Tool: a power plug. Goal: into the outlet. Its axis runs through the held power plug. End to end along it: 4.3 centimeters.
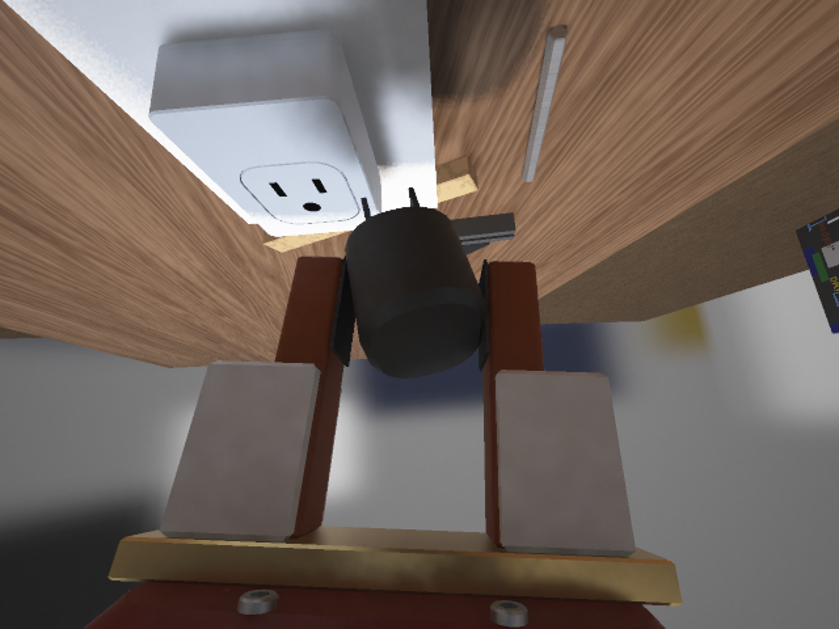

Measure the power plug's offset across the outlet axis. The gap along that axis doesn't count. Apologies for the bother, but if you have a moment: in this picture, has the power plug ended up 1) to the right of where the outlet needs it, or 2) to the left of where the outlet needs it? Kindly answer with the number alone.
1
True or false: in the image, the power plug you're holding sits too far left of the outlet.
False
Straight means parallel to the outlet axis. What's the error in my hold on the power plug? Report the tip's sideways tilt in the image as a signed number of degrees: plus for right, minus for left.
-6°
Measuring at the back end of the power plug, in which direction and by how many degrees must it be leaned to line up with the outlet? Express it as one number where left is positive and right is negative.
+6°
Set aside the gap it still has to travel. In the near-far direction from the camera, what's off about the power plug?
It's too near the camera.
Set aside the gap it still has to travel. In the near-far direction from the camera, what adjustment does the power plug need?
Move it farther from the camera.
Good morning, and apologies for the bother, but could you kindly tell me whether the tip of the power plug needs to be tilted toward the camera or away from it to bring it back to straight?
Toward
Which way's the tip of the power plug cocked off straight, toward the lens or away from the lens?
Away
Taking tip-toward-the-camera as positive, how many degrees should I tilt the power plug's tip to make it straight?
21 degrees
